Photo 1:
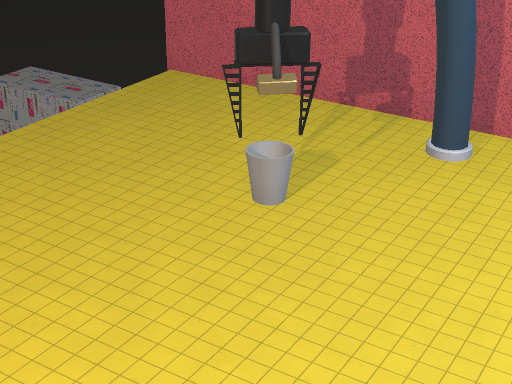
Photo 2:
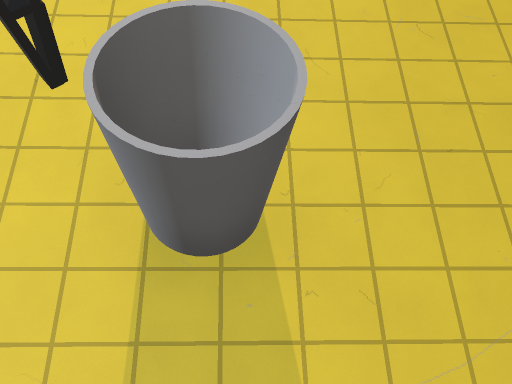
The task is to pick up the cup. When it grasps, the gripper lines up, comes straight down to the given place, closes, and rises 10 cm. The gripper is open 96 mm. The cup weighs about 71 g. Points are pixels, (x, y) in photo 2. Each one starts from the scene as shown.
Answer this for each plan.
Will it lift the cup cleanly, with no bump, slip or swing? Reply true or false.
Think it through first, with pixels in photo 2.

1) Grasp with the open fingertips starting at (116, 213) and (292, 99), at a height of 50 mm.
Way in: clear.
The fingers overlap it by 41 mm from their tips.
Width at the pads: 78 mm
Once gripped, the pads press on it head-on.
Weight: about 71 g
Center of mass: (200, 151), 8 mm horizontally from the middle of where it's gripped
The pads can hold that.
Answer: true

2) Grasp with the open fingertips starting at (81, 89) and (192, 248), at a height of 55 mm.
Way in: clear.
The fingers overlap it by 37 mm from their tips.
They meet a corner or a slope.
That's too steep for friction to hold.
Answer: false

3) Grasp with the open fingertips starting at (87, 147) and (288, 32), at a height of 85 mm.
Way in: clear.
The fingers overlap it by 6 mm from their tips.
Width at the pads: 81 mm
Once gripped, the pads press on it head-on.
Weight: about 71 g
Center of mass: (200, 151), 2 mm horizontally from the middle of where it's gripped
The pads can hold that.
Answer: true

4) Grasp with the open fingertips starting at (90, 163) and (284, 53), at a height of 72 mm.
Way in: clear.
The fingers overlap it by 19 mm from their tips.
Width at the pads: 81 mm
Once gripped, the pads press on it head-on.
Weight: about 71 g
Center of mass: (200, 151), 4 mm horizontally from the middle of where it's gripped
The pads can hold that.
Answer: true

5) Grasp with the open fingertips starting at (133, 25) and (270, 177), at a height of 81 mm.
Way in: clear.
The fingers overlap it by 10 mm from their tips.
Width at the pads: 81 mm
Once gripped, the pads press on it head-on.
Weight: about 71 g
Center of mass: (200, 151), 5 mm horizontally from the middle of where it's gripped
The pads can hold that.
Answer: true

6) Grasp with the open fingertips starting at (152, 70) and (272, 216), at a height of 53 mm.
Way in: clear.
The fingers overlap it by 38 mm from their tips.
Width at the pads: 78 mm
Once gripped, the pads press on it head-on.
Weight: about 71 g
Center of mass: (200, 151), 3 mm horizontally from the middle of where it's gripped
The pads can hold that.
Answer: true

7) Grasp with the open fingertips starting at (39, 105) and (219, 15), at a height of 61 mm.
Way in: clear.
Between the pads: nothing. They close 5 mm to the side of it.
Answer: false

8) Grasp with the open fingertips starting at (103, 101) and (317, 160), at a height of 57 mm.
Way in: clear.
The fingers overlap it by 35 mm from their tips.
Width at the pads: 79 mm
Once gripped, the pads press on it about 10° from head-on.
Weight: about 71 g
Center of mass: (200, 151), 2 mm horizontally from the middle of where it's gripped
The pads can hold that.
Answer: true
